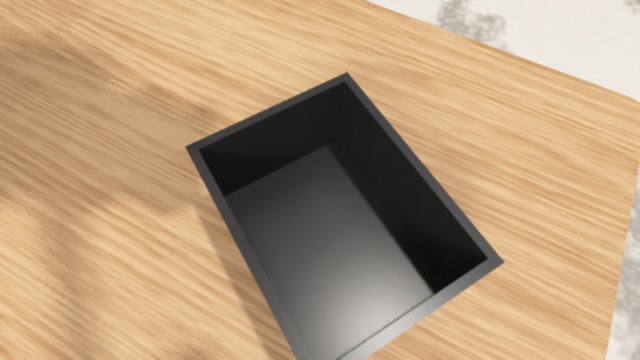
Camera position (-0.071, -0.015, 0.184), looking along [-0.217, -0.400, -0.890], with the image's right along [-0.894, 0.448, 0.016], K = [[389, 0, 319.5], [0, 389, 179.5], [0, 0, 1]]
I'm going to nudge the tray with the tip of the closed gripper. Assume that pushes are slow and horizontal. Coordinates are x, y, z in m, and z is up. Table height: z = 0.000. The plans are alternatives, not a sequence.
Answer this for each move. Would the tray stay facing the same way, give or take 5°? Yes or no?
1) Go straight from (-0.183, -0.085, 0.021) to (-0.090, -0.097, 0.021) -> No
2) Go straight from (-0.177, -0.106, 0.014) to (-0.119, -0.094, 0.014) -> No
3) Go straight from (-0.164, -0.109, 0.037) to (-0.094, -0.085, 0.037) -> No
